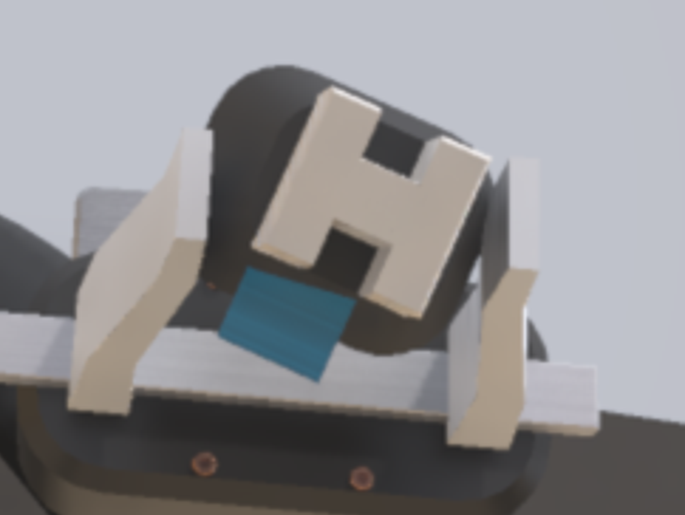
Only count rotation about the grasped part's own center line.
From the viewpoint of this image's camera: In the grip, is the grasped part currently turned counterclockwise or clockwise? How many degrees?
Clockwise, 19.1°
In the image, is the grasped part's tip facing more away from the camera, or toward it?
Toward
